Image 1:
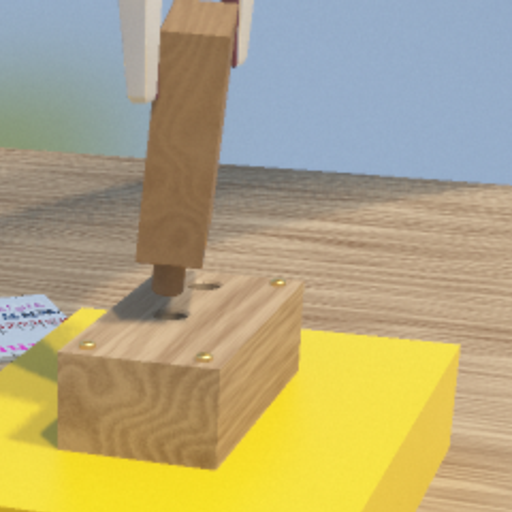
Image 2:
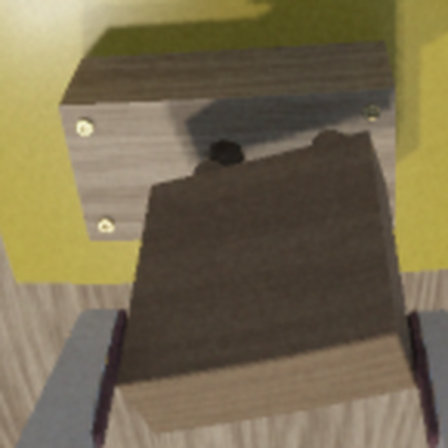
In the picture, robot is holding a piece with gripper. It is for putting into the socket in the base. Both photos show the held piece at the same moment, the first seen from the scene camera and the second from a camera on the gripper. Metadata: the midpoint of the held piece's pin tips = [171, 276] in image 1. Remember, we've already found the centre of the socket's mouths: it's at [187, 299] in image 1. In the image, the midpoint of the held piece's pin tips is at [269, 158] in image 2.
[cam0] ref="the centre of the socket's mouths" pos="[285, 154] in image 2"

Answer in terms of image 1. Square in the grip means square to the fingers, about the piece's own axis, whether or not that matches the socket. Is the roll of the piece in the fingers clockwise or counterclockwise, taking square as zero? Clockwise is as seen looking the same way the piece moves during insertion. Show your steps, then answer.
Across its tip, its midline runs from [155, 274] to [186, 277]
Square in the fingers, that would run from [157, 273] to [185, 279]
So it's rolled about 18° counterclockwise
=> counterclockwise
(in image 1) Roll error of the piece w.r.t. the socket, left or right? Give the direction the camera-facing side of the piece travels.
right
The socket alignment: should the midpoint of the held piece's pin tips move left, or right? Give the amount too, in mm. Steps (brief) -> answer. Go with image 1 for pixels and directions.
Tip at [171, 276], socket at [187, 299]
Gap along the axis ≈ 6.5 mm
Pushed straight in, it lands at [170, 301]
Its miss has a component of 17.5 px left
Scale that way ≈ 3.95 px/mm
Offset = 17.5 / 3.95 = 4.4 mm
=> right, 4.4 mm
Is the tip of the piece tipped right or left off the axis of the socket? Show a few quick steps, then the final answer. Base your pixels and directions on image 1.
Tip at [171, 276]
50 mm back along its center line: [194, 71]
If it were straight, that would be at [176, 69]
The difference has a component of 18.4 px right
At about 4.22 px/mm, that's 18.4 / 4.22 = 4.4 mm
Its rear end leans asin(4.4 / 50) = 5° that way, so its tip points left
=> left
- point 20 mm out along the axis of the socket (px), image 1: [190, 220]
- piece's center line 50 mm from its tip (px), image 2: [267, 333]
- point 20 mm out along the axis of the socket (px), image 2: [284, 206]
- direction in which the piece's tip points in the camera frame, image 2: [0.00, -0.50, 0.87]
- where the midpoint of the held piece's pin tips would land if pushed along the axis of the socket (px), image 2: [269, 142]
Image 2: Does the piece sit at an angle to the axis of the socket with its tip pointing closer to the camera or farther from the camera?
closer
